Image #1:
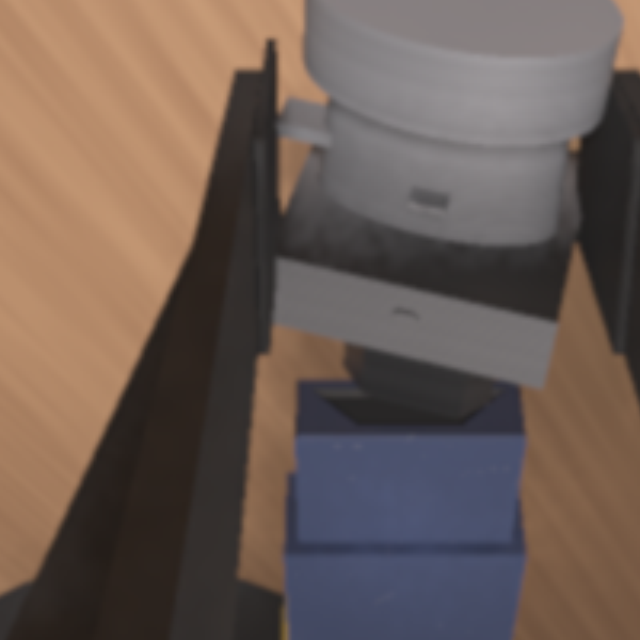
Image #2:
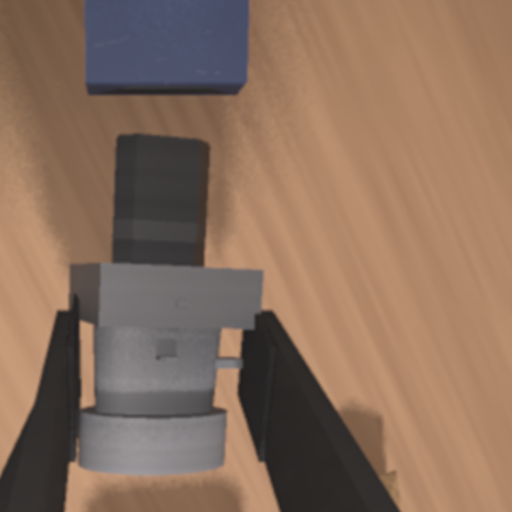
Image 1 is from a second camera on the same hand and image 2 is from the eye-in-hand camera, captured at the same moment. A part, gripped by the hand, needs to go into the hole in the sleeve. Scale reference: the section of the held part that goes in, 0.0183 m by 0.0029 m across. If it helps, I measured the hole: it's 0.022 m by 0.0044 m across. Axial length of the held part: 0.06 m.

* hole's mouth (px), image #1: [409, 406]
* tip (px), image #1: [412, 397]
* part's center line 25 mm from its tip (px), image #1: [429, 257]
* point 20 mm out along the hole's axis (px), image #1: [415, 303]
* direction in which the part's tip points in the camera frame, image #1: [-0.04, 0.71, 0.70]
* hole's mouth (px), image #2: [164, 90]
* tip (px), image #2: [166, 137]
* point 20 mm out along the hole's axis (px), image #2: [163, 199]
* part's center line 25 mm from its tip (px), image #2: [160, 276]
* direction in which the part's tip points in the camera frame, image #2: [0.04, -0.99, -0.12]
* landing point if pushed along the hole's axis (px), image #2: [167, 82]
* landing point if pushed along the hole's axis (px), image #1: [409, 443]

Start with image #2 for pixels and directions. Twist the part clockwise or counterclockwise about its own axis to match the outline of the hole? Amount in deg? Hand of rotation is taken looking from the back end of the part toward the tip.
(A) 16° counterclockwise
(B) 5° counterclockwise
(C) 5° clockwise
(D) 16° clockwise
A

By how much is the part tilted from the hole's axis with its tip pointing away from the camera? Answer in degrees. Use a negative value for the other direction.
1

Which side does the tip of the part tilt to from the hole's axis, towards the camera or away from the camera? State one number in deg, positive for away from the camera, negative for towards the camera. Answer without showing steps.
1

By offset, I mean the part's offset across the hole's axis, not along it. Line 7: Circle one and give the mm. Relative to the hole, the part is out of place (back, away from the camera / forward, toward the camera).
Forward, toward the camera, 5.6 mm

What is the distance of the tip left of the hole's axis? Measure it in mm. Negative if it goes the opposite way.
-0.5

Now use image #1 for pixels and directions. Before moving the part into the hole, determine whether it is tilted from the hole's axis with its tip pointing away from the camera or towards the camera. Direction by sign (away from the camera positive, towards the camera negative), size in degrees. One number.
1

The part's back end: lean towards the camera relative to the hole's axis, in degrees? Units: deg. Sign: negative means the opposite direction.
1
